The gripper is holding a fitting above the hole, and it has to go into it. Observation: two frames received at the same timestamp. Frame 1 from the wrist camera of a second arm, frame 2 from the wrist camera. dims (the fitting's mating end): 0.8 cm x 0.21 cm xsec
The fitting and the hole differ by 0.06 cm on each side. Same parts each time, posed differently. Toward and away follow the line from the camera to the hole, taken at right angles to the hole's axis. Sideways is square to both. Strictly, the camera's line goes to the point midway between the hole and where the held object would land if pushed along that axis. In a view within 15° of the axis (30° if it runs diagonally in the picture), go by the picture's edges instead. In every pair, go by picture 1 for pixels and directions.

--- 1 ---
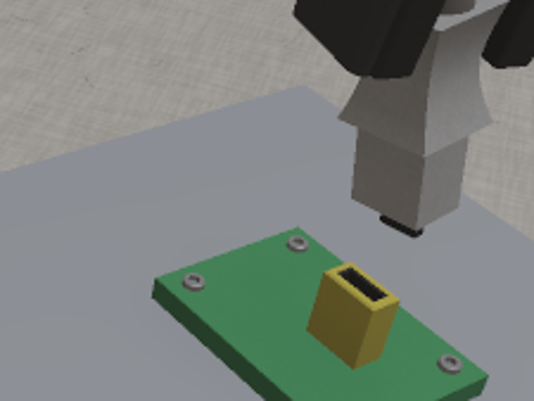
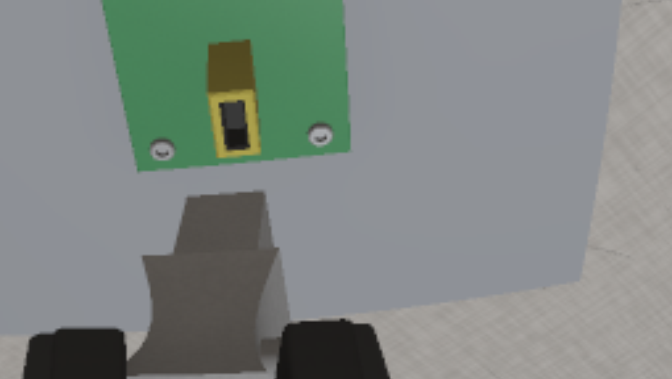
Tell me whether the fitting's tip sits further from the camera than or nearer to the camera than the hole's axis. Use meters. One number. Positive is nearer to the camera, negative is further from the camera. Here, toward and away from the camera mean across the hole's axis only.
+0.0028

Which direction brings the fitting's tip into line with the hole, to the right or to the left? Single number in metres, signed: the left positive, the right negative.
+0.0034

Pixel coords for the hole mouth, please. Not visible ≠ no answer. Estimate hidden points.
(362, 284)

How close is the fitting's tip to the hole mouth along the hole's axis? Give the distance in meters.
0.0159 m

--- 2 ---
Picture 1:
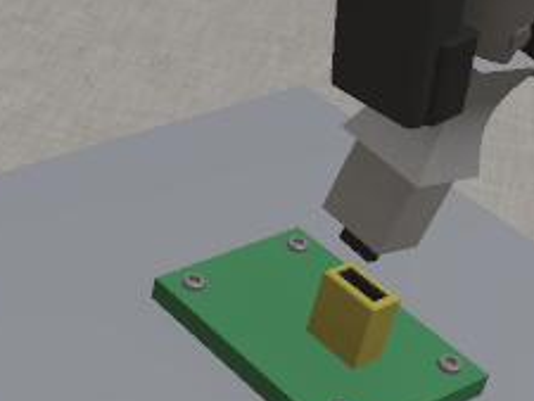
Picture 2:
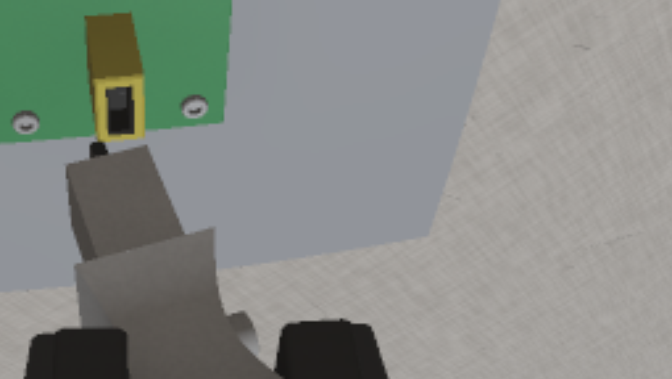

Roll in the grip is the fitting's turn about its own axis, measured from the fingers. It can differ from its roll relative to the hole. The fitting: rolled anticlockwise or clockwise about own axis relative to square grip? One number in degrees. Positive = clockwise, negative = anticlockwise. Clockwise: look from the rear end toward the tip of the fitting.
0

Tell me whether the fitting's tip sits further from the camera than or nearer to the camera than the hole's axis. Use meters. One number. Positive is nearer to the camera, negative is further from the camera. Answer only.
+0.0034

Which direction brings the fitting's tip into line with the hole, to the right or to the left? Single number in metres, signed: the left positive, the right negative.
-0.0028

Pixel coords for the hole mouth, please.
(362, 284)

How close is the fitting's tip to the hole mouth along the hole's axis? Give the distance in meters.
0.0093 m

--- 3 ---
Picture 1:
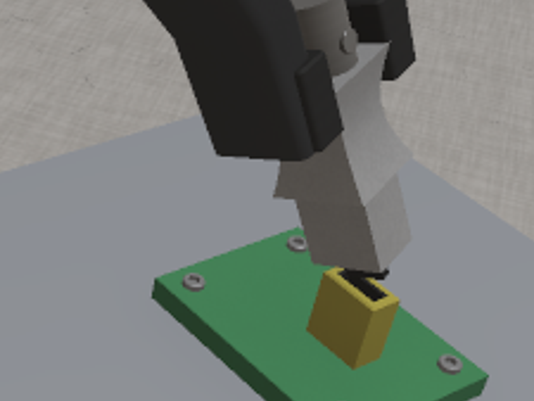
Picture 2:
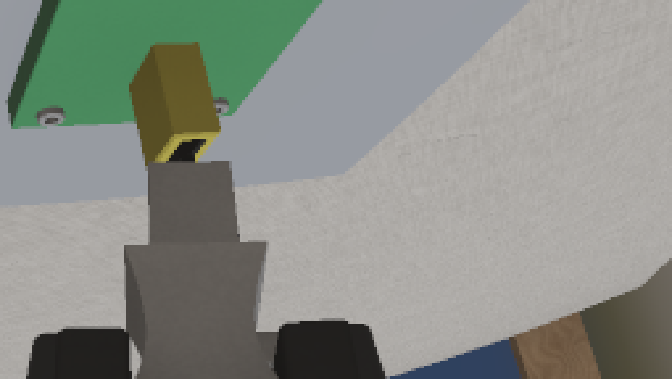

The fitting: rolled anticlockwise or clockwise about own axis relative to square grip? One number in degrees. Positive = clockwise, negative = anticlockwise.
0

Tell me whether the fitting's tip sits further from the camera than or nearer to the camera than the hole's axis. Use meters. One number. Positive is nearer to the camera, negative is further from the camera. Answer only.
+0.0004

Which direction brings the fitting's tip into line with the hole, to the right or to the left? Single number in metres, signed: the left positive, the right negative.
+0.0004

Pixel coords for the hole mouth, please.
(362, 284)

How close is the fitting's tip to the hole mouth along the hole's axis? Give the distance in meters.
0.0026 m

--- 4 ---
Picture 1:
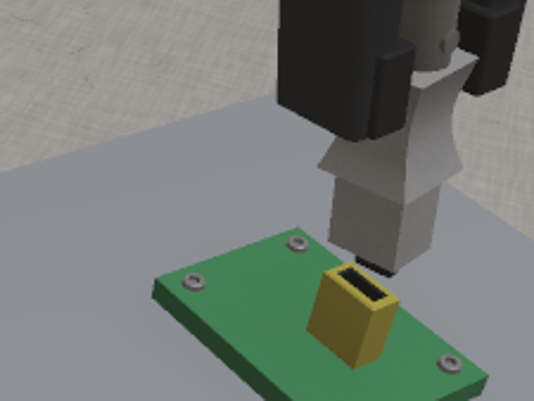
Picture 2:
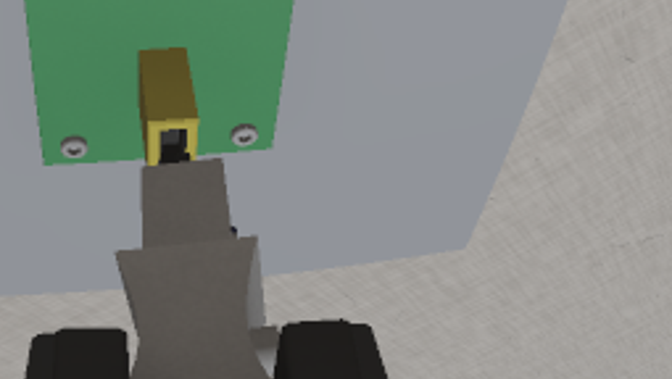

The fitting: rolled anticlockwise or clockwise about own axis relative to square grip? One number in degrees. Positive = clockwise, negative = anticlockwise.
-8

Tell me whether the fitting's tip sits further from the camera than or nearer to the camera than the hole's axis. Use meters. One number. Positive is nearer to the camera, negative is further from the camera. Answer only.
-0.0009

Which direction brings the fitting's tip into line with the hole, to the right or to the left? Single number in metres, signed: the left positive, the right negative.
+0.0014

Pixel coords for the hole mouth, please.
(362, 284)

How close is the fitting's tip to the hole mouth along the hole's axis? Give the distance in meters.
0.0036 m

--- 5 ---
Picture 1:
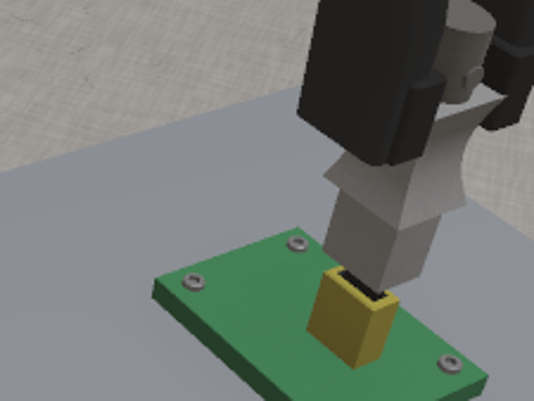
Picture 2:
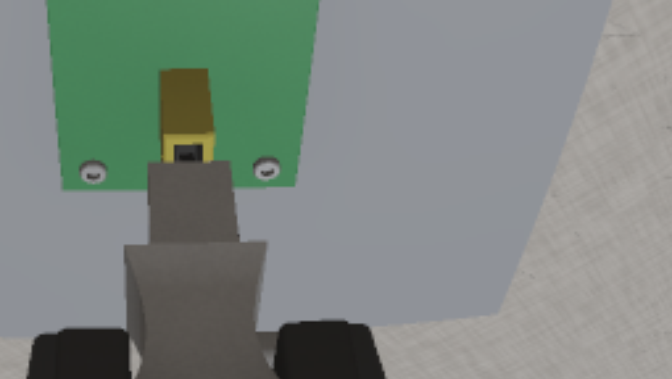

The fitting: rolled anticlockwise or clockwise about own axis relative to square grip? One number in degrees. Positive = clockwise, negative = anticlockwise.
0

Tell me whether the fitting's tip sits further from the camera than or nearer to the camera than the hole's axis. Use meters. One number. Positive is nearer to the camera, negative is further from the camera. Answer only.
+0.0005

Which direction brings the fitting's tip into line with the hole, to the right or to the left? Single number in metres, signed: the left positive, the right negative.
+0.0002

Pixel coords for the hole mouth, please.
(362, 284)

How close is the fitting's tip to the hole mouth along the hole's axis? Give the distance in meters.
0.0002 m
